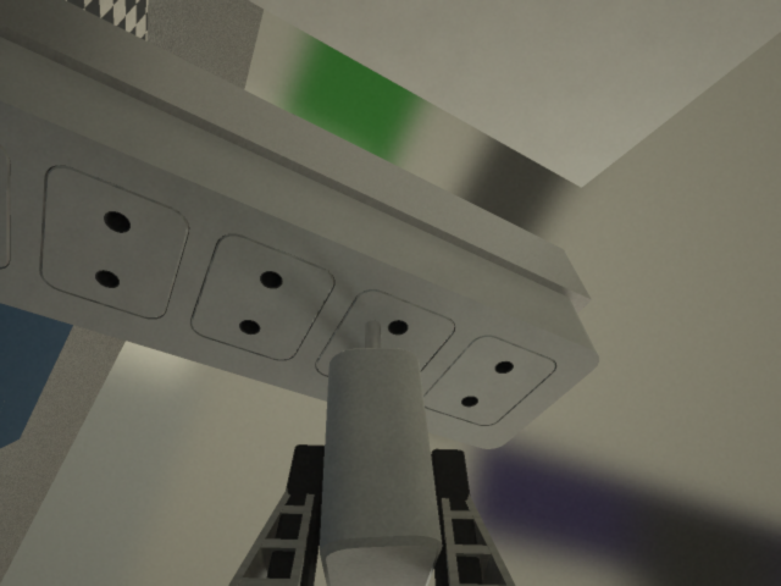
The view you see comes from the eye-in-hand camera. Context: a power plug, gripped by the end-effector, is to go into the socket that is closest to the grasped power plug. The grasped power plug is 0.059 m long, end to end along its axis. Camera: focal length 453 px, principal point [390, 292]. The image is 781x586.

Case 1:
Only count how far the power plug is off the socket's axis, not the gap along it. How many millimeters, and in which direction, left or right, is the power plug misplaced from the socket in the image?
3.2 mm, left

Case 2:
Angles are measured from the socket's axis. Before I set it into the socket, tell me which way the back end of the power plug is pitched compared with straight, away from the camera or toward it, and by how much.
Away from the camera by 5.3°

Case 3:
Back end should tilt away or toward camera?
toward

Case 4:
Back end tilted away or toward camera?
away

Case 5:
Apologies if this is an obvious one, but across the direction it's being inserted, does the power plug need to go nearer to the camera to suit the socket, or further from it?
further

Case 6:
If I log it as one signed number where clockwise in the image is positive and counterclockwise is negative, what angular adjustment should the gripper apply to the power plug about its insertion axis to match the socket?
25.8°

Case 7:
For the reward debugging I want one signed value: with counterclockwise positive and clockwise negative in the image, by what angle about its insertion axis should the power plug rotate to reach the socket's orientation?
-25.8°

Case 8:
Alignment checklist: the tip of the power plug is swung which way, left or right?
left
